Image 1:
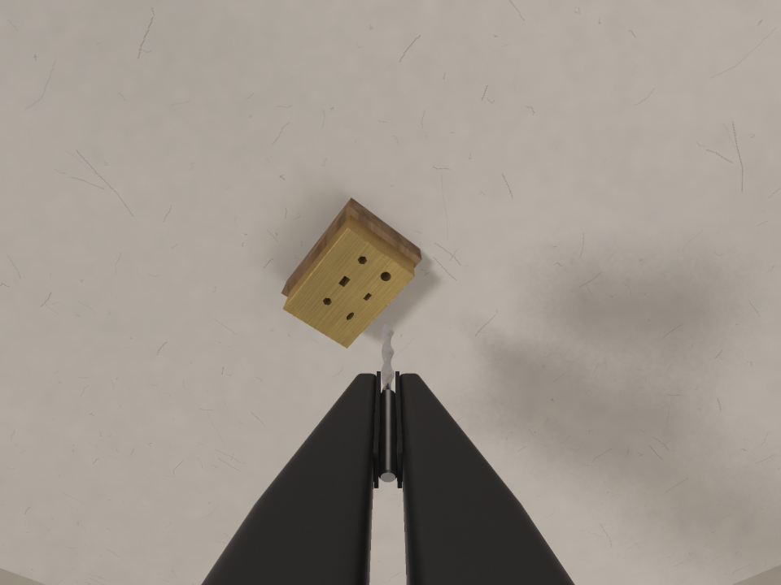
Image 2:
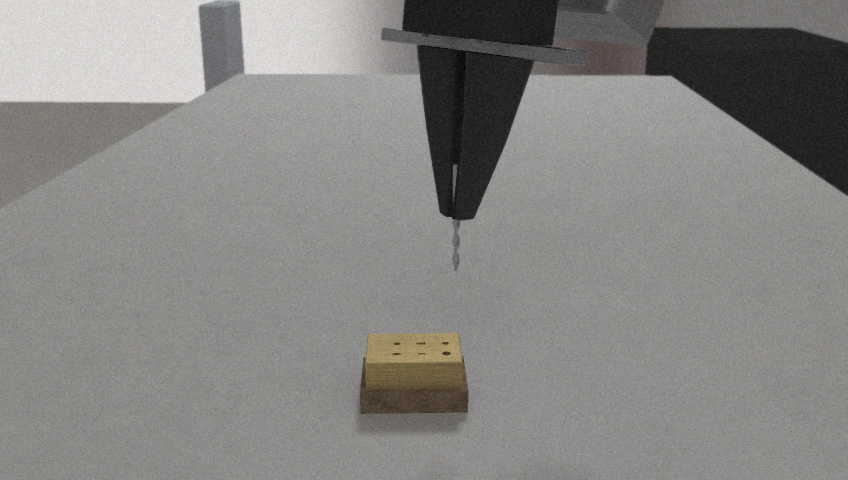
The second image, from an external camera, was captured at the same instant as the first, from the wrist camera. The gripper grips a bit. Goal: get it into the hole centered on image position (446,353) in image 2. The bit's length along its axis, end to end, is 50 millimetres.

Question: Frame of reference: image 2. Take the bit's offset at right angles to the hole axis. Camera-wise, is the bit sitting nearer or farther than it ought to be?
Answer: farther
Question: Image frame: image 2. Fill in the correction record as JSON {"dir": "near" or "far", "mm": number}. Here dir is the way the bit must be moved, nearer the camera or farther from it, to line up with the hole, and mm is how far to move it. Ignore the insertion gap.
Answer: {"dir": "near", "mm": 2.3}
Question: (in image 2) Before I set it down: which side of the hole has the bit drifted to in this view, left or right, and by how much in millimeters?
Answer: Right, 4.0 millimeters
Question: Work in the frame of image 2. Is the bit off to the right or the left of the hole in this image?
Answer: The right
